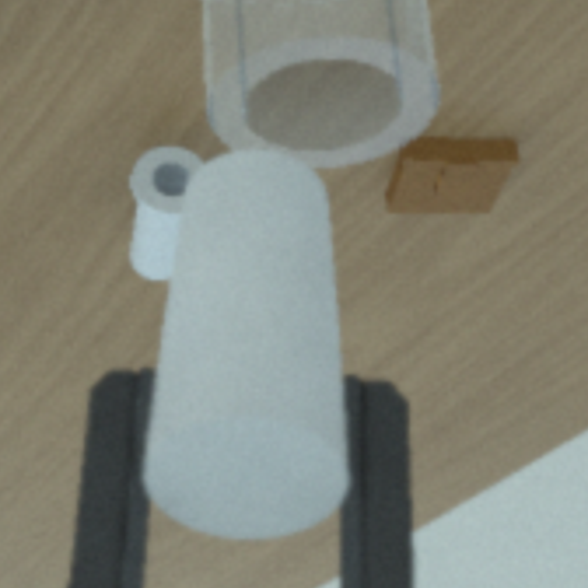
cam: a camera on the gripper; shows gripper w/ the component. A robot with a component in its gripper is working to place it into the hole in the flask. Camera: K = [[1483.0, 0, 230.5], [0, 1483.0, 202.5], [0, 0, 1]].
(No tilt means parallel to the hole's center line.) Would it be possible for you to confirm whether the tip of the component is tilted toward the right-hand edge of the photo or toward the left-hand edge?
It is tilted toward the right-hand edge.

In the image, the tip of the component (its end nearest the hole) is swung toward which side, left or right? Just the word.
right

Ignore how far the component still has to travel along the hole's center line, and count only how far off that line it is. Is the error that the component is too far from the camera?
No

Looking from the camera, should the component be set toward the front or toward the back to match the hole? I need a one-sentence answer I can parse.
It should be set toward the back.

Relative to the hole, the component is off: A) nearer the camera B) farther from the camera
A

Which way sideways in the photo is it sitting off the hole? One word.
left

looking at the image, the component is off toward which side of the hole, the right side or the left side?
the left side

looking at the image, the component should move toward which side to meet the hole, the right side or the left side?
the right side

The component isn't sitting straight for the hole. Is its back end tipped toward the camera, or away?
Toward

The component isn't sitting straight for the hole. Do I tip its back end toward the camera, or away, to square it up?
Away

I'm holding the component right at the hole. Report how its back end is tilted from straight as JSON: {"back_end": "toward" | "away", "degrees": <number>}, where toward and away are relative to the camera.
{"back_end": "toward", "degrees": 16.1}
